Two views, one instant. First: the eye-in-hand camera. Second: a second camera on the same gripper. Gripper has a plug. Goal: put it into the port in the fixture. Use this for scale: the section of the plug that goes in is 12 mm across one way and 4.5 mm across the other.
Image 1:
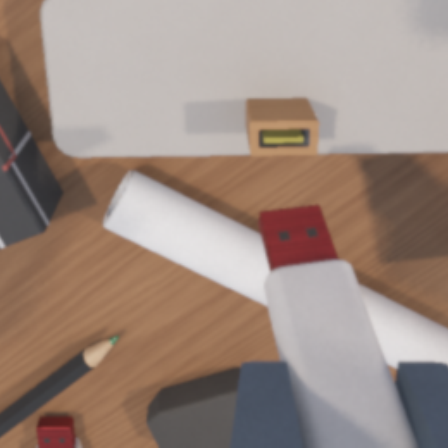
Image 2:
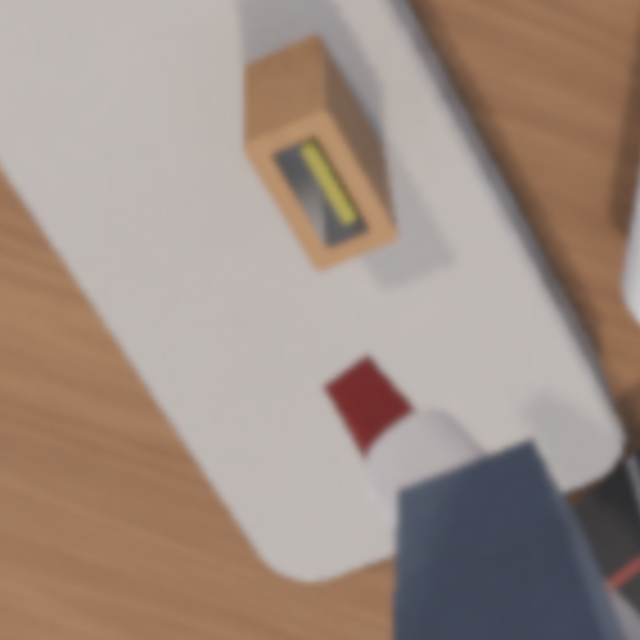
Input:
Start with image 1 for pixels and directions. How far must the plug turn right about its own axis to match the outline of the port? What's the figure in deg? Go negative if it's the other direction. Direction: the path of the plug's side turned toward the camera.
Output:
-1

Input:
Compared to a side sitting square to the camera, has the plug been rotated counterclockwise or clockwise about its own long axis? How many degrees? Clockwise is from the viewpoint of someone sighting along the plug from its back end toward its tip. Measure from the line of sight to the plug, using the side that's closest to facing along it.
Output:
16° clockwise

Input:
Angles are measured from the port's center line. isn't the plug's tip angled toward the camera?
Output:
yes

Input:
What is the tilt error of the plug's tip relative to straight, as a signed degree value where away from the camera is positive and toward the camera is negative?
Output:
-25°

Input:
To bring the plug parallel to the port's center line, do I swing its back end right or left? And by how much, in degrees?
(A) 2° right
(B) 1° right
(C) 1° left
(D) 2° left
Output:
D

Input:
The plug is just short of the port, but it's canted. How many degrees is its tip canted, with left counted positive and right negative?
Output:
+2°

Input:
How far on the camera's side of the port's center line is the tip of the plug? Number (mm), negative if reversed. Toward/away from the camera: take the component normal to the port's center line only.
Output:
-1.2
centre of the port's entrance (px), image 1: (284, 138)
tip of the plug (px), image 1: (288, 213)
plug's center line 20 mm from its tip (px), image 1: (320, 321)
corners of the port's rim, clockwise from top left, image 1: (258, 129), (310, 128), (309, 147), (258, 148)
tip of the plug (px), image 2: (378, 429)
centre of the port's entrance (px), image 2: (321, 193)
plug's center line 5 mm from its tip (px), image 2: (403, 461)
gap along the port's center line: 27.3 mm
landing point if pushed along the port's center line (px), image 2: (354, 208)
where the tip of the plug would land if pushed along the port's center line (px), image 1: (271, 146)
